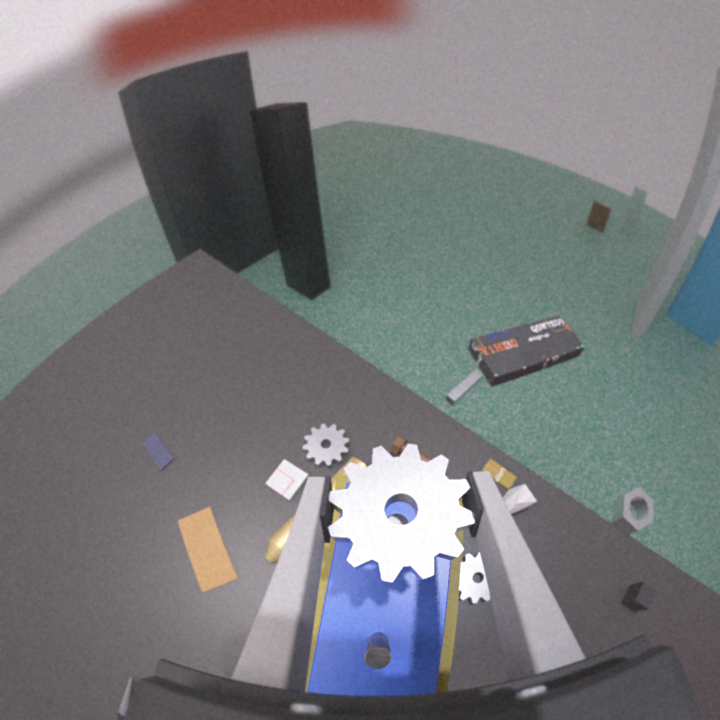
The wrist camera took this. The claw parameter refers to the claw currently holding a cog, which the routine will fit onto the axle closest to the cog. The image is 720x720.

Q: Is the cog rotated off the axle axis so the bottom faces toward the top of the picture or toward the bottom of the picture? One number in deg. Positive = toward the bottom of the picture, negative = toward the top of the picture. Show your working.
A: Bottom at (399,516)
10 mm back along its center line: (401,508)
If it were straight, that would be at (401,508)
The difference has a component of 0.0 px toward the bottom of the picture
At about 3.26 px/mm, that's 0.0 / 3.26 = 0.0 mm
Its rear end leans asin(0.0 / 10) = 0° that way
Answer: 0
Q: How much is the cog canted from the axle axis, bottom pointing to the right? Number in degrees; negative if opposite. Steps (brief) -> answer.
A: Bottom at (399,516)
10 mm back along its center line: (401,508)
If it were straight, that would be at (401,508)
The difference has a component of 0.1 px to the right
At about 3.49 px/mm, that's 0.1 / 3.49 = 0.0 mm
Its rear end leans asin(0.0 / 10) = 0° that way
Answer: 0
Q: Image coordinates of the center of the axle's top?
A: (396,524)
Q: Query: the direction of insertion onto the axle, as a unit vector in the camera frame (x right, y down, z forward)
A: [0.05, 0.66, 0.75]
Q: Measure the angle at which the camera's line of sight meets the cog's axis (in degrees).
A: 14
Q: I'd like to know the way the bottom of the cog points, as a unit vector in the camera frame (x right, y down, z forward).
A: [0.05, 0.66, 0.75]
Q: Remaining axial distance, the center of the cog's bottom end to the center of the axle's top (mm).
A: Unclear when looking along the axis: about 0 to 13 mm. A look from the side would help.
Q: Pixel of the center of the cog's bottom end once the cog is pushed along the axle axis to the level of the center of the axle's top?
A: (398,523)
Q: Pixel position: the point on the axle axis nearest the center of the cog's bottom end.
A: (398,518)
